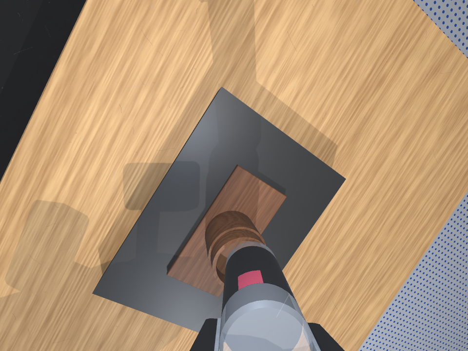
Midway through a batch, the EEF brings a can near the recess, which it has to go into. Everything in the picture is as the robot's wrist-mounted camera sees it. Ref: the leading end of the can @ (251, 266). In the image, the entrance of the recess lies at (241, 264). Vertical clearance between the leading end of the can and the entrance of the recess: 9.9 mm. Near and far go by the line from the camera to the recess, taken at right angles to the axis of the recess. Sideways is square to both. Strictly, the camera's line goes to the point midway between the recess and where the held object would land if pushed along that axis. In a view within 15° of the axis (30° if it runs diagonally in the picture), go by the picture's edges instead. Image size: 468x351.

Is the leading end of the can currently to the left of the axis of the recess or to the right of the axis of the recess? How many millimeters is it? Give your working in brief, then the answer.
Leading end at (251, 266), recess at (241, 264)
Gap along the axis ≈ 9.9 mm
Pushed straight in, it lands at (248, 259)
Its miss has a component of 7.8 px right
Scale that way ≈ 1.2 px/mm
Offset = 7.8 / 1.2 = 6.5 mm
=> 6.5 mm right
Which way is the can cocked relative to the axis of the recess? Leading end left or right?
Right
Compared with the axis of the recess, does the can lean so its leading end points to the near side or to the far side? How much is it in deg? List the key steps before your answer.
Leading end at (251, 266)
50 mm back along its center line: (258, 304)
If it were straight, that would be at (274, 318)
The difference has a component of 17.0 px to the near side
At about 1.39 px/mm, that's 17.0 / 1.39 = 12.2 mm
Its rear end leans asin(12.2 / 50) = 14° that way, so its leading end points to the far side
=> 14 degrees to the far side
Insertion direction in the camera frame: [-0.19, -0.21, 0.96]
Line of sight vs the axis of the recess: 36 degrees
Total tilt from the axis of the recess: 16 degrees
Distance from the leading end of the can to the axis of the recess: 6.9 mm
